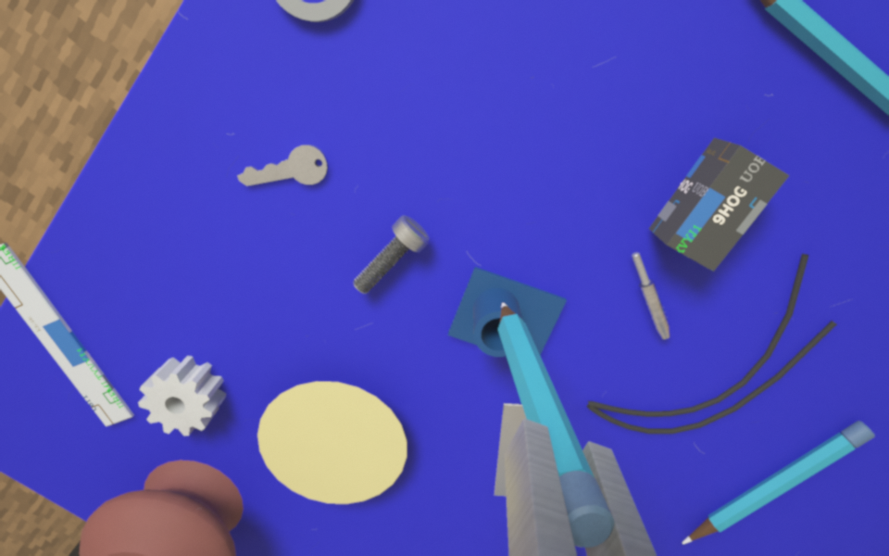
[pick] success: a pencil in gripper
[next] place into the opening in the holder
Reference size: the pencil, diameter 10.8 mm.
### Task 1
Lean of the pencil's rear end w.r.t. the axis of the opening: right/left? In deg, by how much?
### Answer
5° right
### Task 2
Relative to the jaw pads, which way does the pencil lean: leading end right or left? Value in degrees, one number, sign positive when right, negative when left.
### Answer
-3
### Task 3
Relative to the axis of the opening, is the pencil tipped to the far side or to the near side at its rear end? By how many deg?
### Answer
2° to the near side
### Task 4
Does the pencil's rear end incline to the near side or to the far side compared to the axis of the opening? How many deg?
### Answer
2° to the near side
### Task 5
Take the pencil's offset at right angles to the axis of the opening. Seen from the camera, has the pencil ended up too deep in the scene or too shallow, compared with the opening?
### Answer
Too shallow
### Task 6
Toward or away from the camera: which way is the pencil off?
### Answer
Toward the camera
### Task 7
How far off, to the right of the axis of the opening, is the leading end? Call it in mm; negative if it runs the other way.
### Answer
+3.5
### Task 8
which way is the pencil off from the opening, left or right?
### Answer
right
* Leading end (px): [503, 304]
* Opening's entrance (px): [499, 334]
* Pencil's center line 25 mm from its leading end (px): [512, 327]
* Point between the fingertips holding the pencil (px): [557, 452]
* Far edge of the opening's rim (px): [501, 350]
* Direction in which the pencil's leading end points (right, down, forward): [-0.04, -0.32, 0.95]
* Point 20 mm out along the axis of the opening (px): [501, 355]
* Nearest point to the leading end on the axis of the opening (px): [502, 359]
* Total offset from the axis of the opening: 27.1 mm
